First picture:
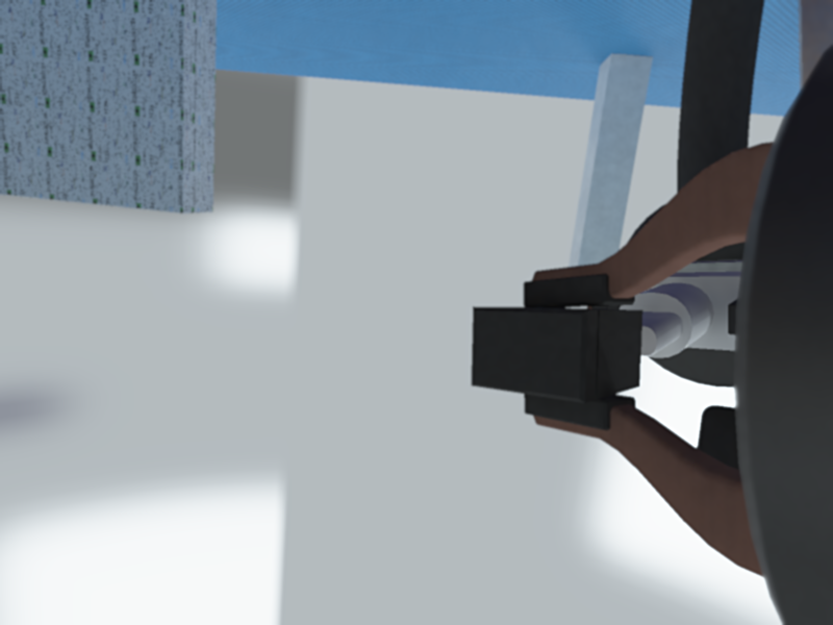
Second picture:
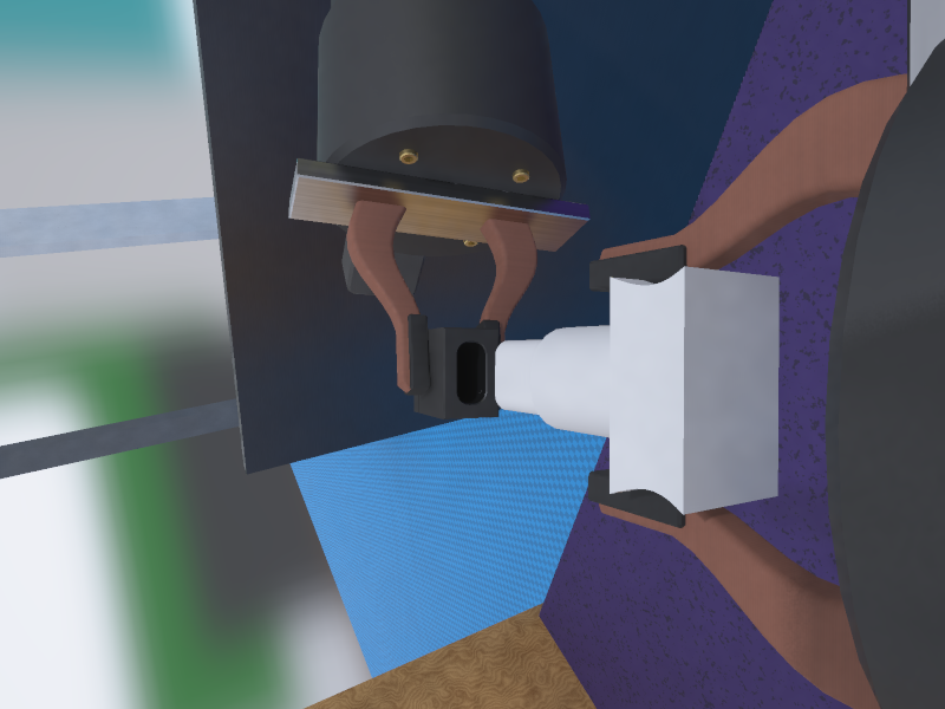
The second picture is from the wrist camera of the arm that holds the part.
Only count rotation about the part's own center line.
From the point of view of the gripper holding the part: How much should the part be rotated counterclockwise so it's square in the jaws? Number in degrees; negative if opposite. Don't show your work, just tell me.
0
